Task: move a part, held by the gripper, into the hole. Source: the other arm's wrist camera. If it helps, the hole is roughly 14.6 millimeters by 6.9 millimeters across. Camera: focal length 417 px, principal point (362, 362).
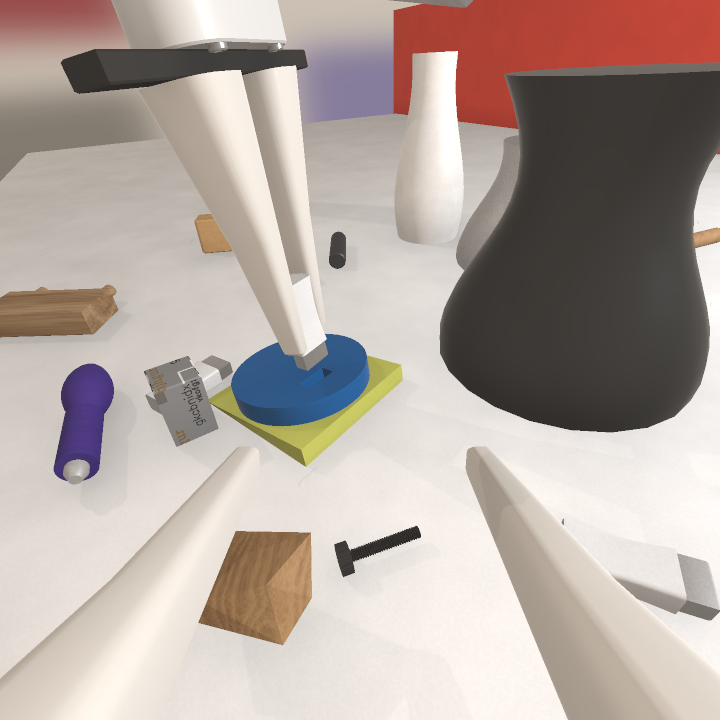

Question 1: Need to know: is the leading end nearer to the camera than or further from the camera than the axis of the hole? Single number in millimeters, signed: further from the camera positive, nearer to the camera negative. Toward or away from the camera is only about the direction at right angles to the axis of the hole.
+5.1
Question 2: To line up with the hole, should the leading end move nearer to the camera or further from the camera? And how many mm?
5.1 mm nearer
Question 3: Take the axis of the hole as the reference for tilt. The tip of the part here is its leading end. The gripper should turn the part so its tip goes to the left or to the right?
So the tip goes to the left.
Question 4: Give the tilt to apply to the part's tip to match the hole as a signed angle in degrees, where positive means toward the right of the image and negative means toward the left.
-2°
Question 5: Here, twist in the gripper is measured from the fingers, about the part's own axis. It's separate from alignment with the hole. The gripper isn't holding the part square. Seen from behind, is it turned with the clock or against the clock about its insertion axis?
It's turned with the clock.
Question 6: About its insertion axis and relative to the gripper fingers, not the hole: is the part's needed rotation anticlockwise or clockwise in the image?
anticlockwise
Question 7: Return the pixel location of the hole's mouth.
(316, 377)
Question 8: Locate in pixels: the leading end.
(313, 361)
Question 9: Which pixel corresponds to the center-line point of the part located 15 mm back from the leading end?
(304, 332)
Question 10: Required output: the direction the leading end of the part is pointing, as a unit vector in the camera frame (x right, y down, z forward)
[0.18, 0.82, 0.55]
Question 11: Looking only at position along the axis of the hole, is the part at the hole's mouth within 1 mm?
no
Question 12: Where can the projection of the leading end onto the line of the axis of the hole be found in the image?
(313, 367)
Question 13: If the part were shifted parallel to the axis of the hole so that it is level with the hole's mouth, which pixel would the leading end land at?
(315, 371)
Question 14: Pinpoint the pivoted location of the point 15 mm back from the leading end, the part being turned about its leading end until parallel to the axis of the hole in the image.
(305, 331)
